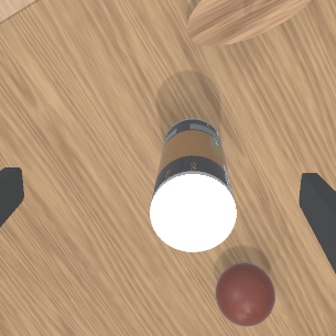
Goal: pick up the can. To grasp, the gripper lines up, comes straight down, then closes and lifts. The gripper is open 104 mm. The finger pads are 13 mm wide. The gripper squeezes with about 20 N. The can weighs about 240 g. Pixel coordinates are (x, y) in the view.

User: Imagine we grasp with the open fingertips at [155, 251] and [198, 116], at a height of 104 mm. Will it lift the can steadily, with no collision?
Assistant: Yes
